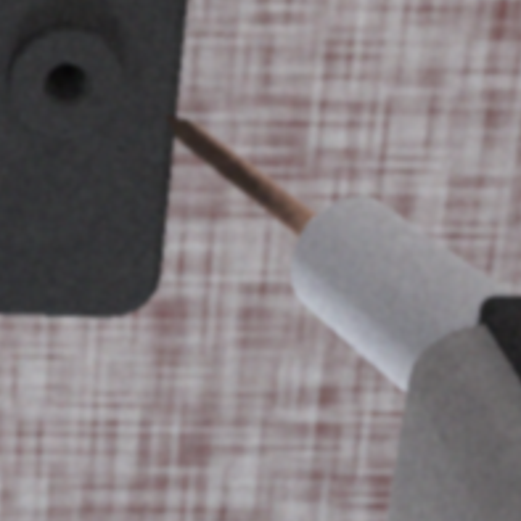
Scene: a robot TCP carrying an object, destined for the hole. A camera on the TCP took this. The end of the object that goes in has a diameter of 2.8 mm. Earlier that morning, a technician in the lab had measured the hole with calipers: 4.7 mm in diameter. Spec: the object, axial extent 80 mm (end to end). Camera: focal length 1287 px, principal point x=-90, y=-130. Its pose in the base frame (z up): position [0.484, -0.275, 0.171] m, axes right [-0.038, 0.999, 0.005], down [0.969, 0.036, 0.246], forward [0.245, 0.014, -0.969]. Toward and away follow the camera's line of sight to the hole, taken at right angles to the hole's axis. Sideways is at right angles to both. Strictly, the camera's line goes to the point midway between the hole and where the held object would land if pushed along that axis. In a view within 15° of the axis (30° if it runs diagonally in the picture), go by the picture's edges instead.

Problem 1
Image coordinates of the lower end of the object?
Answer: x=167, y=116
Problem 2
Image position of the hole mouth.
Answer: x=67, y=83
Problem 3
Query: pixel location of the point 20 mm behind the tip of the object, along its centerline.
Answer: x=279, y=204
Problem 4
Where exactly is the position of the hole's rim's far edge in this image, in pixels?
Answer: x=74, y=101
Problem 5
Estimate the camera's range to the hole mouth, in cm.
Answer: 15.2 cm
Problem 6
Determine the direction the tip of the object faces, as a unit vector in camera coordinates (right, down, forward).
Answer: [-0.34, -0.23, 0.91]
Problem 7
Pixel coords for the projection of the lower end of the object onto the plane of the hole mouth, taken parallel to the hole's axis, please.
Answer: x=147, y=73
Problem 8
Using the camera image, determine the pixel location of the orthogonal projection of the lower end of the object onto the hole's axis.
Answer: x=80, y=126
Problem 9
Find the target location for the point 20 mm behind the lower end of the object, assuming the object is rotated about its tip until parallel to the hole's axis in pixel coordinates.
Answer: x=210, y=210
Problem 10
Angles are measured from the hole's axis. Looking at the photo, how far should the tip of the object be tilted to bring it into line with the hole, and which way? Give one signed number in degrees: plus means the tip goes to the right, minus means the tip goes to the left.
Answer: 18.1°
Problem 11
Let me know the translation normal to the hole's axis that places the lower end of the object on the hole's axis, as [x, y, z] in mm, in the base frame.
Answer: [1.6, -9.2, 0.0]
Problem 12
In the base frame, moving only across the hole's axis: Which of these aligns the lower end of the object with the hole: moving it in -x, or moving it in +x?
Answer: +x
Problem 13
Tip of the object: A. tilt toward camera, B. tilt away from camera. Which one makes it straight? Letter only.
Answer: B
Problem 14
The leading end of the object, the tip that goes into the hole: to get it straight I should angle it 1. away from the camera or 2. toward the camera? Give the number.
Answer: 1
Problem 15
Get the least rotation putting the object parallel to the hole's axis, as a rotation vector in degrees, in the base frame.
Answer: [20, 1, 0]
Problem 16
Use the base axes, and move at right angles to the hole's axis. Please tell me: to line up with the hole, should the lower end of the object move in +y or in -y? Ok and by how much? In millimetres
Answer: 9 mm -y
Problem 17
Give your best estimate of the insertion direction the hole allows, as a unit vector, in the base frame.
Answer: [0.00, 0.00, -1.00]
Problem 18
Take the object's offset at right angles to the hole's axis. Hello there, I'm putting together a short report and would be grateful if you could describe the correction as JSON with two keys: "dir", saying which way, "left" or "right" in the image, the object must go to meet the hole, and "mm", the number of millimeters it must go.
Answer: {"dir": "left", "mm": 9}
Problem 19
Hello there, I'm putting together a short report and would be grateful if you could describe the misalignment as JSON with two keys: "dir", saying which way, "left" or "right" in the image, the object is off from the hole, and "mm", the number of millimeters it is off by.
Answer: {"dir": "right", "mm": 9}
